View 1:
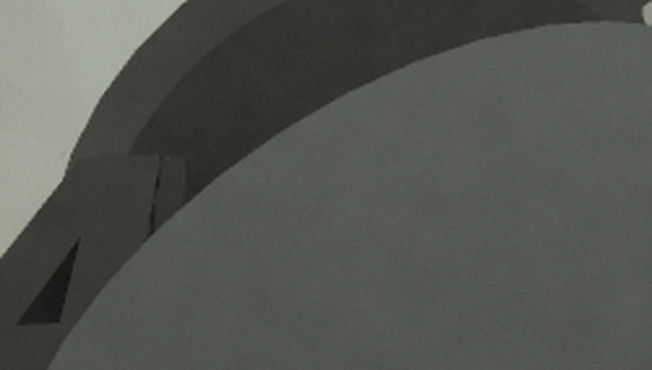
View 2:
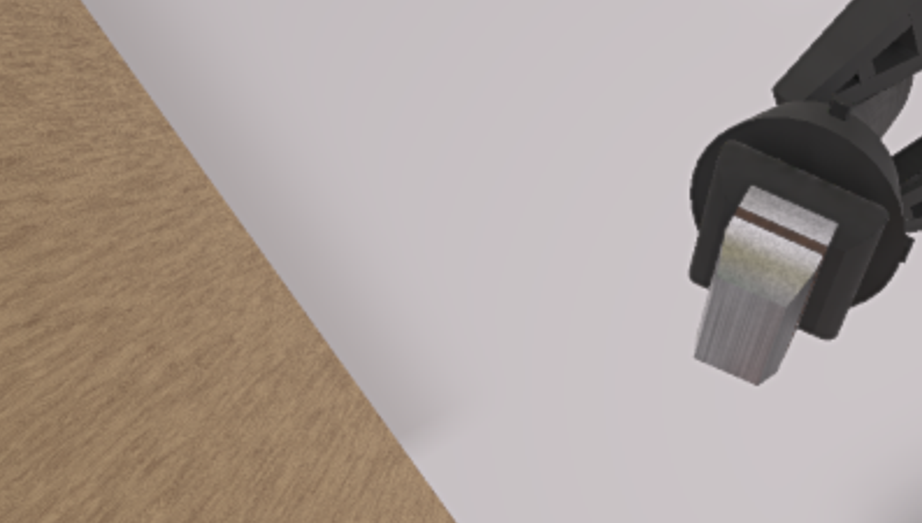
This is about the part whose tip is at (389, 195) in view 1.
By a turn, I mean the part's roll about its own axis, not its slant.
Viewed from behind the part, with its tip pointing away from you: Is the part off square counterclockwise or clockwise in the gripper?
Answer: Counterclockwise
